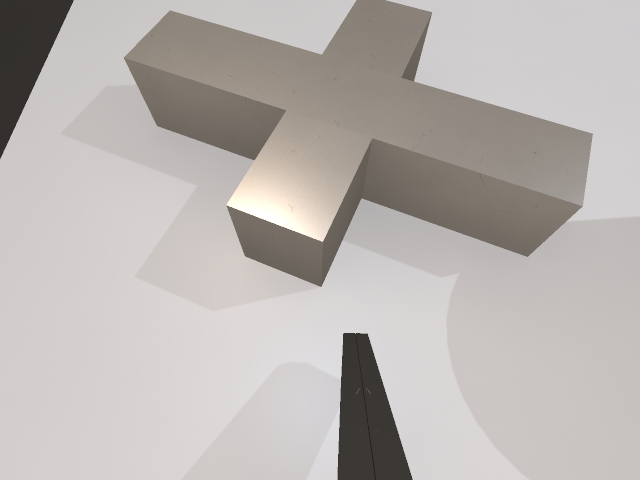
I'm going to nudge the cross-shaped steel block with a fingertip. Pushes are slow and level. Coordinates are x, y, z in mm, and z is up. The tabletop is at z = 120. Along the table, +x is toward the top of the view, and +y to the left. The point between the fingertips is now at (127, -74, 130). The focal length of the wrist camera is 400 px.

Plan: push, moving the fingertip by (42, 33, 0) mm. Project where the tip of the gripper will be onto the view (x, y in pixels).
(246, 223)

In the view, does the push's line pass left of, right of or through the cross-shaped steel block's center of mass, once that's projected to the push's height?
Left of it

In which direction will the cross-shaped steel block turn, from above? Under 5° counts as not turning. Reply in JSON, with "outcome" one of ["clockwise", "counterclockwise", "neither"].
{"outcome": "clockwise"}

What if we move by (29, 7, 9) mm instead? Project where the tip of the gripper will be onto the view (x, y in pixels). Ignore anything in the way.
(326, 248)

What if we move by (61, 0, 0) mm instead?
(346, 176)
